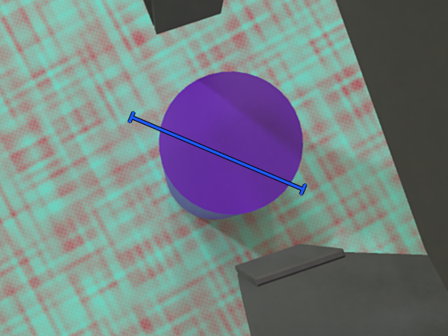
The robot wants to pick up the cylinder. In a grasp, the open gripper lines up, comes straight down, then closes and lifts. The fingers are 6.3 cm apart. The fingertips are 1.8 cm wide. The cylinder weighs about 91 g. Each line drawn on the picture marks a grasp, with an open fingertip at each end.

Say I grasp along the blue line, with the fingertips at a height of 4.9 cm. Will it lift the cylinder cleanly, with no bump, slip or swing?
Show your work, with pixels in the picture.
Open fingertips: (131, 117) and (303, 189)
Way in: clear.
The fingers overlap it by 2.2 cm from their tips.
Width at the pads: 4.2 cm
Once gripped, the pads press on it head-on.
Weight: about 91 g
Center of mass: (221, 158), 0.1 cm horizontally from the middle of where it's gripped
The pads can hold that.
Answer: Yes
